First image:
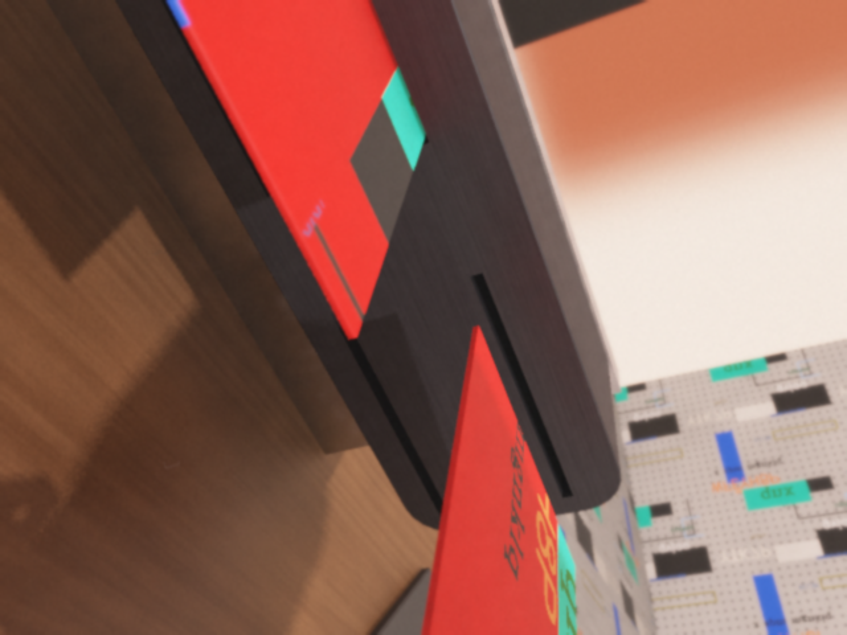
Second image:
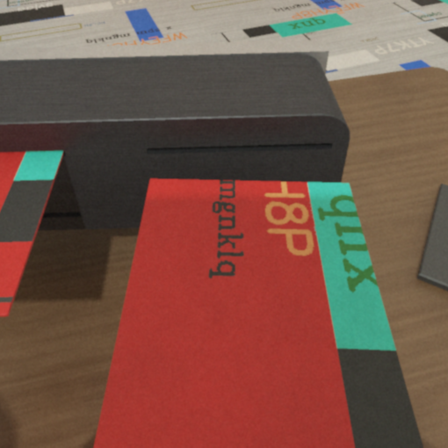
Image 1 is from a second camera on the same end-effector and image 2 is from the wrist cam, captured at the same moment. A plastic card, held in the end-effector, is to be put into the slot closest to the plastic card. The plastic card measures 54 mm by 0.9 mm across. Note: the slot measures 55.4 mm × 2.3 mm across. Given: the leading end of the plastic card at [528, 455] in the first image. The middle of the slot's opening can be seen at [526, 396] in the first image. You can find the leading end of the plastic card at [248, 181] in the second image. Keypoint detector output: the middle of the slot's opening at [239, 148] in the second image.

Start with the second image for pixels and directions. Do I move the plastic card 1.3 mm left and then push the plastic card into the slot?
Not yet. Swing the plastic card's rear end 4° right, pivoting on its tip. Then make that move, and push it straight in.
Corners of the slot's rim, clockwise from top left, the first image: [470, 276], [482, 273], [573, 495], [562, 497]
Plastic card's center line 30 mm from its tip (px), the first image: [522, 597]
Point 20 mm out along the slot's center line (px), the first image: [524, 474]
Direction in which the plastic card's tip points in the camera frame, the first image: [0.14, -0.50, 0.86]
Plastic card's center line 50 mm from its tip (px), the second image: [254, 368]
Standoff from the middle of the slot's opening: 14.2 mm
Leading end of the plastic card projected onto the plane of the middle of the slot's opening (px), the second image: [243, 147]
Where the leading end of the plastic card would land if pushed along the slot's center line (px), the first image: [529, 401]

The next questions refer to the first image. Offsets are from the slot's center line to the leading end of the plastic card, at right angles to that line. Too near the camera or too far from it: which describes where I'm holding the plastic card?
Too far from it.

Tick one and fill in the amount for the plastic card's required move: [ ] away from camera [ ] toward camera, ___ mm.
Toward camera, 1.2 mm
